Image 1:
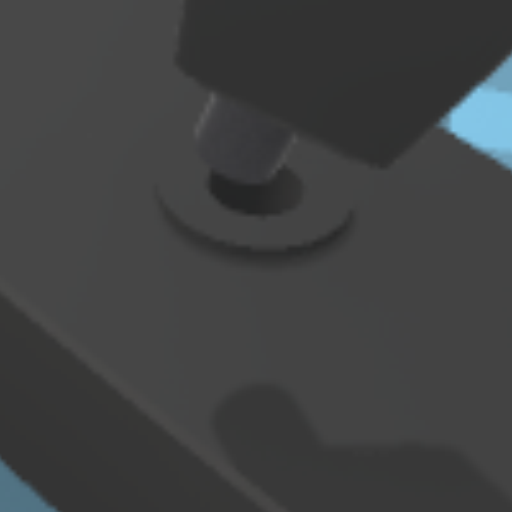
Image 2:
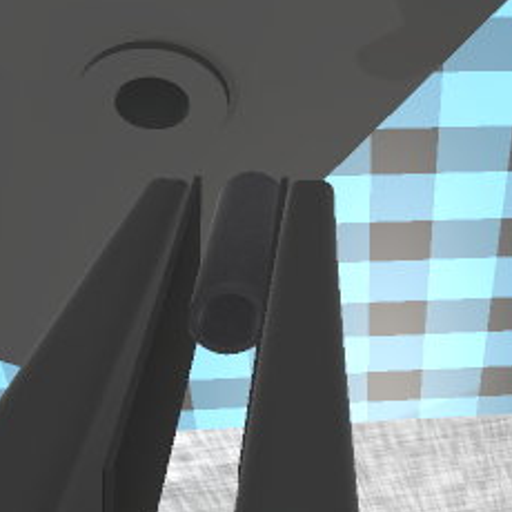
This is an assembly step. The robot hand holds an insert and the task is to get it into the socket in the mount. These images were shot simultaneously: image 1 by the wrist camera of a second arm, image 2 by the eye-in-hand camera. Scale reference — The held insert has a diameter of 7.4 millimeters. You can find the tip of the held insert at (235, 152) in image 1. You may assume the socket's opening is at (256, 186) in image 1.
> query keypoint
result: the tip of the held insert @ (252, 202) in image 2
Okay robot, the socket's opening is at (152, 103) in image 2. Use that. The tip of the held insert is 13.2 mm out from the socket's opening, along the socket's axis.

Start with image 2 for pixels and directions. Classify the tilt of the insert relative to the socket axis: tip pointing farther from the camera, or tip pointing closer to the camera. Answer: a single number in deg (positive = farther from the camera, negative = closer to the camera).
17

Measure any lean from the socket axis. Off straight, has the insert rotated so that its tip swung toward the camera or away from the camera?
Away from the camera

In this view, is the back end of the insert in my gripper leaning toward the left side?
Yes

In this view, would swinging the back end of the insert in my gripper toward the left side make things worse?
Yes
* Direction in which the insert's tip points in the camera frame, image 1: [-0.41, 0.78, 0.46]
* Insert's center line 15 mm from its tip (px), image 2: (230, 316)
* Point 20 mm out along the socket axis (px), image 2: (103, 265)
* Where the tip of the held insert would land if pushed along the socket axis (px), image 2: (266, 105)
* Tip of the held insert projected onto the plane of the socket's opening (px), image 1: (221, 276)

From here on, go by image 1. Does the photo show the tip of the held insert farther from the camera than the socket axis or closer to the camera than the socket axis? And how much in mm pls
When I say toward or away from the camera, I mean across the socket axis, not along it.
Closer, 13.5 mm
